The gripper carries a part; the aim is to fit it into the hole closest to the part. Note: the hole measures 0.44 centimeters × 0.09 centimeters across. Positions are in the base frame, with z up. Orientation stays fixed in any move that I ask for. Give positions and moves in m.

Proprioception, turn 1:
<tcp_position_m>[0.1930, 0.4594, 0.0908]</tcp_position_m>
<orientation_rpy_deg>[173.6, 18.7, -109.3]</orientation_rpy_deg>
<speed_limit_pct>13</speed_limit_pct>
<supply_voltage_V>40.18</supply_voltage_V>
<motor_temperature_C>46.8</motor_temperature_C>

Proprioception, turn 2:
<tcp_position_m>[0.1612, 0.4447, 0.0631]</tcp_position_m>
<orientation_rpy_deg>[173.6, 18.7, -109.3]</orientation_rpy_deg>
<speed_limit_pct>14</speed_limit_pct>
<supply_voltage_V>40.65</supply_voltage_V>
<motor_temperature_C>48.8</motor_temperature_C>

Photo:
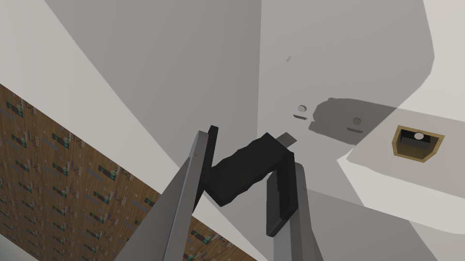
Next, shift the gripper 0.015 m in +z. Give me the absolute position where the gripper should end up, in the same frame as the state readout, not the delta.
[0.1612, 0.4447, 0.0781]

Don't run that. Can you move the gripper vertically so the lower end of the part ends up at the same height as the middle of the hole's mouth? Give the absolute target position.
[0.1612, 0.4447, 0.0572]
